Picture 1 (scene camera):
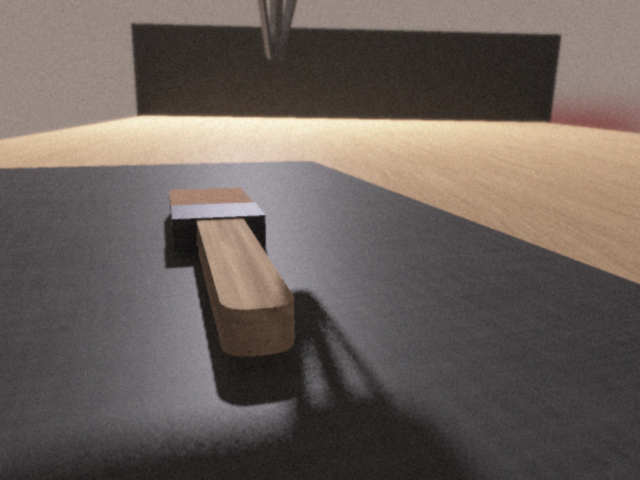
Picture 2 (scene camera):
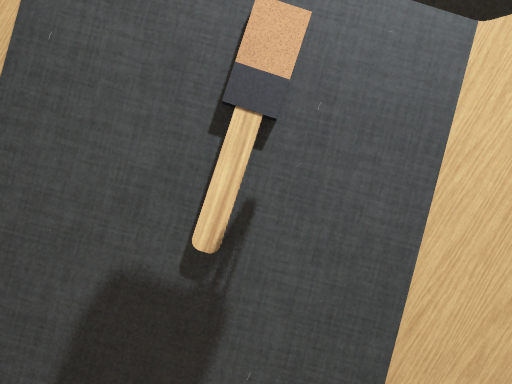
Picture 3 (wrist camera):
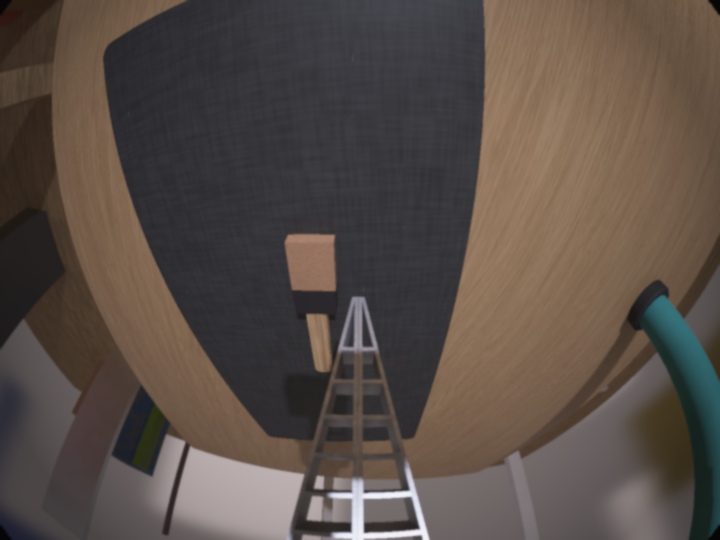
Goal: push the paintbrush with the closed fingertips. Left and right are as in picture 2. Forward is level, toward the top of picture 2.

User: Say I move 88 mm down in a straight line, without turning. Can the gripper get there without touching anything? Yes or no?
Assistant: No
